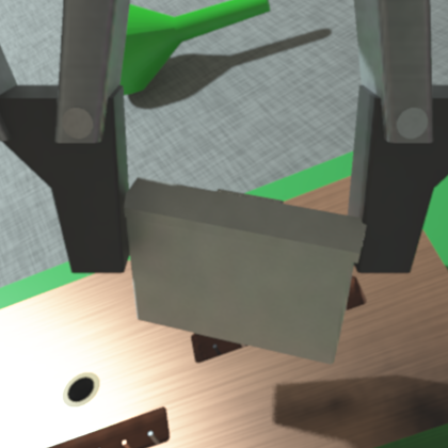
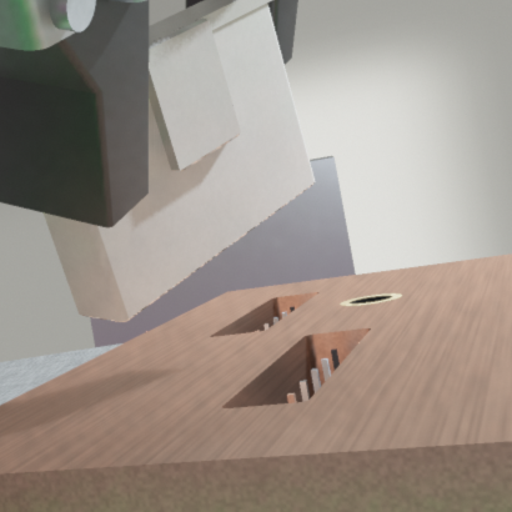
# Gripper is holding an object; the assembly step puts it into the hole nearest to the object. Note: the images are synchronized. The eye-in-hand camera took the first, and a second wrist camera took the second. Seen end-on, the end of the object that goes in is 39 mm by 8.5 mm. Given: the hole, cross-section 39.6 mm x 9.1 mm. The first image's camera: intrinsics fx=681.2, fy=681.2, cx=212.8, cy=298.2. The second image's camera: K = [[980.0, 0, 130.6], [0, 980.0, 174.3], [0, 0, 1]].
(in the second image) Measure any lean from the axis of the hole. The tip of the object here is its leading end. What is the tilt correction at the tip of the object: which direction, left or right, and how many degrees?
Left, 6°

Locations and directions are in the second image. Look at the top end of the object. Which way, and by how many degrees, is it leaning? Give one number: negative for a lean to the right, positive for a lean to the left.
+6°

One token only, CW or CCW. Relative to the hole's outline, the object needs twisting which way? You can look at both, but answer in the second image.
CCW

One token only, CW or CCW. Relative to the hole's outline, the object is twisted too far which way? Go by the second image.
CW

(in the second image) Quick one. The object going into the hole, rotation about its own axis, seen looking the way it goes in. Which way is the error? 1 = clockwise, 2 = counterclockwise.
1

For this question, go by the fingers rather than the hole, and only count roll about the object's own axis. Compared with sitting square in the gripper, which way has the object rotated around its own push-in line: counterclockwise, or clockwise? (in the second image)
It has rotated clockwise, by 17 degrees.

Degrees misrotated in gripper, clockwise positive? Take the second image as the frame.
+17°

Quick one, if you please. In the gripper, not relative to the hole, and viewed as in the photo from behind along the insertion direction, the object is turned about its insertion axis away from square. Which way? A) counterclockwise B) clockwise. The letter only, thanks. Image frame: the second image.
B

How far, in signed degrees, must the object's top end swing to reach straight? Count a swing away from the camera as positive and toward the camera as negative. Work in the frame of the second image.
+19°

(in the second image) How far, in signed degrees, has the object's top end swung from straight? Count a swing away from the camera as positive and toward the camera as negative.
-19°

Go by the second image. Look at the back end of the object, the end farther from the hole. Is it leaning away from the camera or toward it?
Toward it

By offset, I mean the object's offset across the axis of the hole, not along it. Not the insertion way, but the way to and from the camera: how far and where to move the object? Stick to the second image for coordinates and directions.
9.6 mm closer to the camera

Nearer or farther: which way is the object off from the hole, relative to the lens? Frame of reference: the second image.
Farther

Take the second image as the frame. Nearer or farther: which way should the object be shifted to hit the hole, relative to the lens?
Nearer

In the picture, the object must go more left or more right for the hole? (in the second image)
More right

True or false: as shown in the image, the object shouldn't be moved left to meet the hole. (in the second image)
True

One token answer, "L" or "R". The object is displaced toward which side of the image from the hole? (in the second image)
L
